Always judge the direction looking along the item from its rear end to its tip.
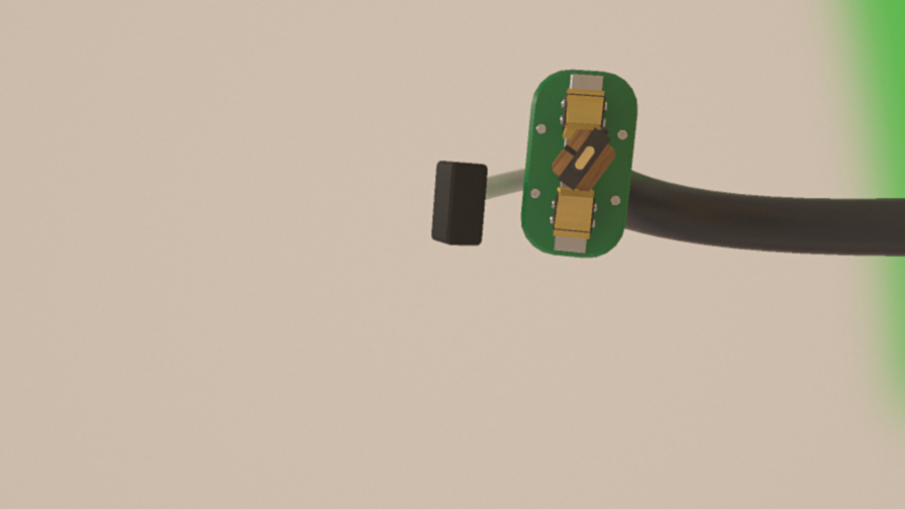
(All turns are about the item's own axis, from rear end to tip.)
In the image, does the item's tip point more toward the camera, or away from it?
toward
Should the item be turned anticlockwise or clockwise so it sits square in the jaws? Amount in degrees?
clockwise, 30.4°
